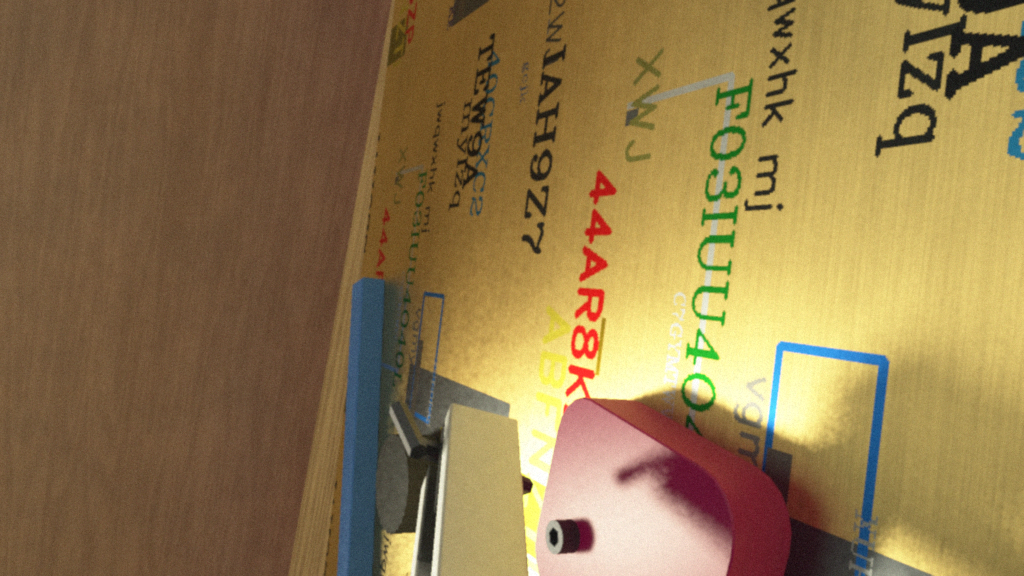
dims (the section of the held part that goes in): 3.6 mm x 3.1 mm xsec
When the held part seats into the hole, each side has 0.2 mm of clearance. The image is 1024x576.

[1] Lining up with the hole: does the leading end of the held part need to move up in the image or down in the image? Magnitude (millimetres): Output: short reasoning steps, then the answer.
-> Tip at [528, 486], hole at [553, 537]
Gap along the axis ≈ 7.3 mm
Pushed straight in, it lands at [558, 486]
Its miss has a component of 50.5 px up in the image
Scale that way ≈ 4.97 px/mm
Offset = 50.5 / 4.97 = 10.2 mm
=> Down, 10.2 mm
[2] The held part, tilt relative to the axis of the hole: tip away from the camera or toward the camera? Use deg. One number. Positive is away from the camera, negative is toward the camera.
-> 19
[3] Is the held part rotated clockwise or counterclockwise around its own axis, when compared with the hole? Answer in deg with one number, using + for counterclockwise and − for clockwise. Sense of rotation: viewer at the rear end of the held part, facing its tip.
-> -17
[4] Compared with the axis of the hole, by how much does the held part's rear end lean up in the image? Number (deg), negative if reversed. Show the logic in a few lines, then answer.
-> Tip at [528, 486]
30 mm back along its center line: [419, 446]
If it were straight, that would be at [389, 489]
The difference has a component of 39.1 px up in the image
At about 5.6 px/mm, that's 39.1 / 5.6 = 7.0 mm
Its rear end leans asin(7.0 / 30) = 13° that way, so its tip points down in the image
=> 13
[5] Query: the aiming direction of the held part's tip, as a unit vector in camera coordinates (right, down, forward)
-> [0.67, 0.41, 0.62]
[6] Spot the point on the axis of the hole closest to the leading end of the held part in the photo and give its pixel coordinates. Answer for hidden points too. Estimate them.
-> [523, 538]
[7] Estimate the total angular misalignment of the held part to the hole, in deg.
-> 23°
